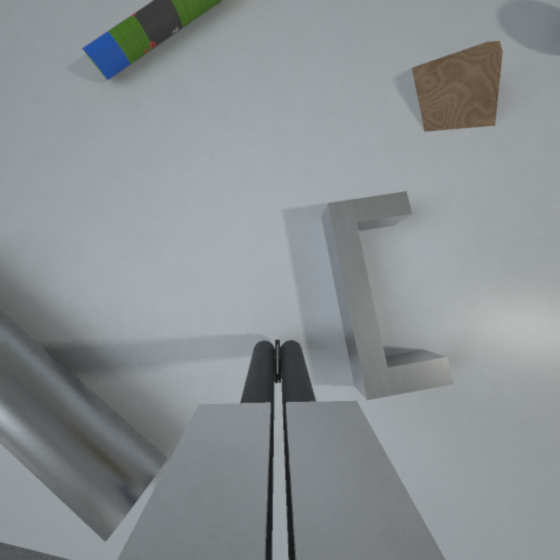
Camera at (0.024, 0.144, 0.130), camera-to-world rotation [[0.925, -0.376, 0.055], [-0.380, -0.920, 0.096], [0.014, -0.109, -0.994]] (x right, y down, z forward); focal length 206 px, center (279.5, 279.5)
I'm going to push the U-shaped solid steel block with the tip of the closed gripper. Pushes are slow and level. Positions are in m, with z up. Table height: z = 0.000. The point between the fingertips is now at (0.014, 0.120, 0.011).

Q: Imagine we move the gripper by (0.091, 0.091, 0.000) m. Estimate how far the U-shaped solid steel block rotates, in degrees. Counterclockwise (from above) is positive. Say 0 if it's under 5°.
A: -15

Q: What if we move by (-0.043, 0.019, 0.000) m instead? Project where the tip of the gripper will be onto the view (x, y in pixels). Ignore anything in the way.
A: (193, 347)
